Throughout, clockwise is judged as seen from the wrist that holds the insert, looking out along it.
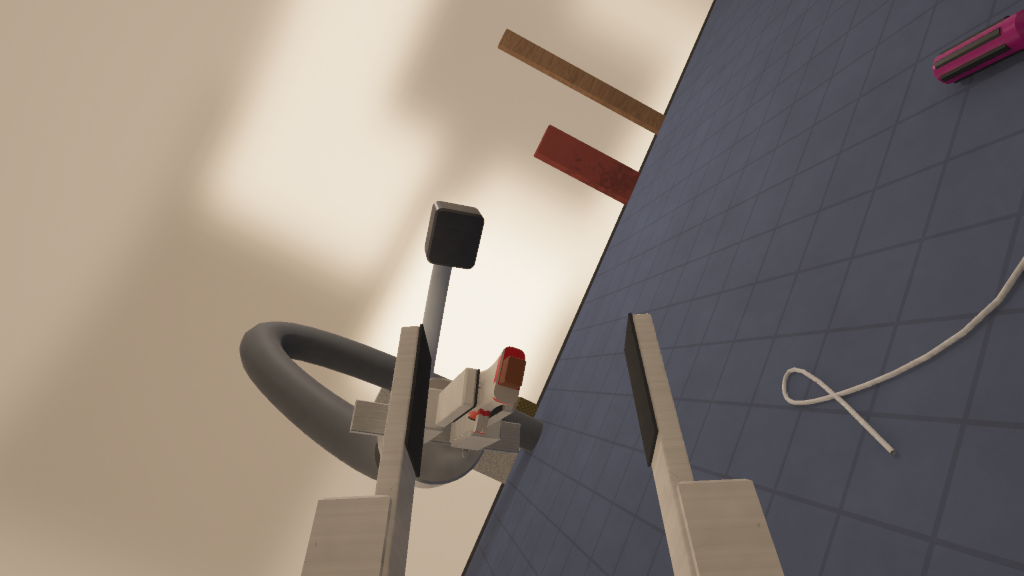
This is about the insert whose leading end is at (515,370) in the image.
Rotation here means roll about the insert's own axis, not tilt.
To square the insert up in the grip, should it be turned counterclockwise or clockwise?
clockwise
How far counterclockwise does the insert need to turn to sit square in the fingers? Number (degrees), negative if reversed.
-6.6
